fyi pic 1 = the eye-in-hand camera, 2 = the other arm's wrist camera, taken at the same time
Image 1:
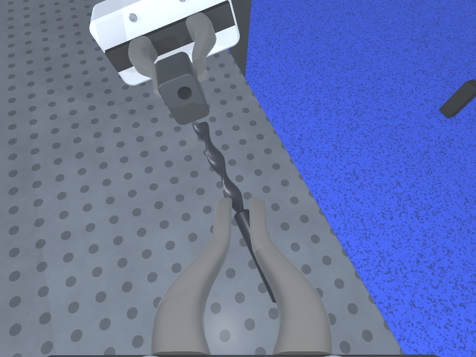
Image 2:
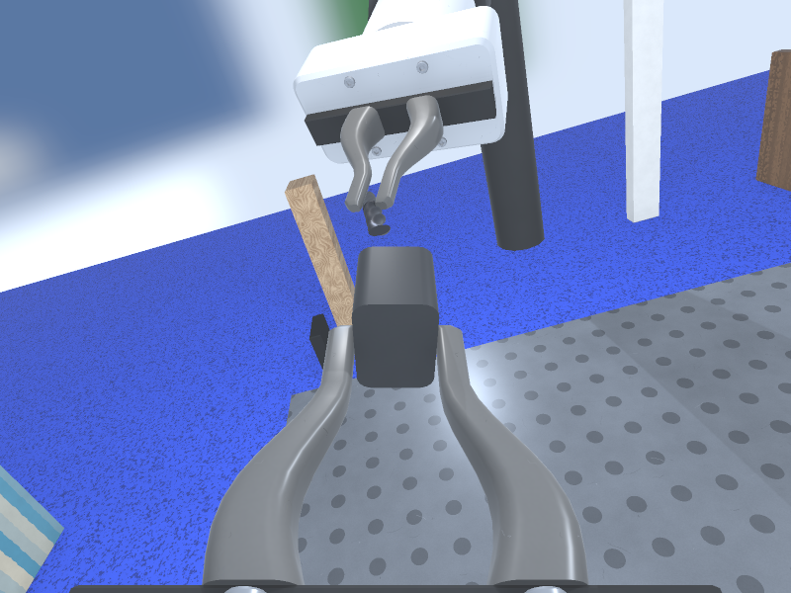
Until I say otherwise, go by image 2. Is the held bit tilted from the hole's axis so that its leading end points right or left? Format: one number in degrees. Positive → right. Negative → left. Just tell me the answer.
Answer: 5

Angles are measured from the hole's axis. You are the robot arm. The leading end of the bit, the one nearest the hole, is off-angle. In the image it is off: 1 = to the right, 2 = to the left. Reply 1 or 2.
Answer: 1

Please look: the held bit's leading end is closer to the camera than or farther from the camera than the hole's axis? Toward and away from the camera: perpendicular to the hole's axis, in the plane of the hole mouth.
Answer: farther

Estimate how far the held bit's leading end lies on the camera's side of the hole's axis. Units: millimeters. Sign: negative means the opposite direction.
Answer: -2.0

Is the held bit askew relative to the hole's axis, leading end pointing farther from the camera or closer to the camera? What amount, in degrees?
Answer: 21° closer

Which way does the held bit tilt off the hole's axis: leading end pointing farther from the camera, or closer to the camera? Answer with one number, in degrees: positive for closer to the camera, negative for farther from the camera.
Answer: 21

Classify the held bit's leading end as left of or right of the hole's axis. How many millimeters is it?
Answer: 3.1 mm left

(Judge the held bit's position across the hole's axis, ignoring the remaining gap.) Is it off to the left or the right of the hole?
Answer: left

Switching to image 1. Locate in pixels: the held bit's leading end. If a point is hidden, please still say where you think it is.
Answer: (200, 124)

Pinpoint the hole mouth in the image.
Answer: (184, 93)

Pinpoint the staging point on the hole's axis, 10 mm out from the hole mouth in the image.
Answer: (187, 105)

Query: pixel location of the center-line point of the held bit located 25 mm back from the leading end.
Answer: (222, 172)

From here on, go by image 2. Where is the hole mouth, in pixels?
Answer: (388, 274)

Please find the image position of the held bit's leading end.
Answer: (379, 230)

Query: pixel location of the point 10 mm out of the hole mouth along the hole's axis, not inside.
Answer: (389, 252)

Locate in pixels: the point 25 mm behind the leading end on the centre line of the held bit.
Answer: (374, 217)

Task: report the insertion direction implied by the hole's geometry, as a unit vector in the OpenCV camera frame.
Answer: [0.00, 0.65, -0.76]

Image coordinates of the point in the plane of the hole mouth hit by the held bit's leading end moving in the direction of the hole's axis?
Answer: (376, 279)

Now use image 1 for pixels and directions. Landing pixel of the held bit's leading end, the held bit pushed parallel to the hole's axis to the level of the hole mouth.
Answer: (192, 93)

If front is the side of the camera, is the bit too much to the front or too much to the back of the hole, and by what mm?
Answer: Too much to the back, 1.2 mm.

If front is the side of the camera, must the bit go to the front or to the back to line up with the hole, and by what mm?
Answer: To the front, 1.2 mm.
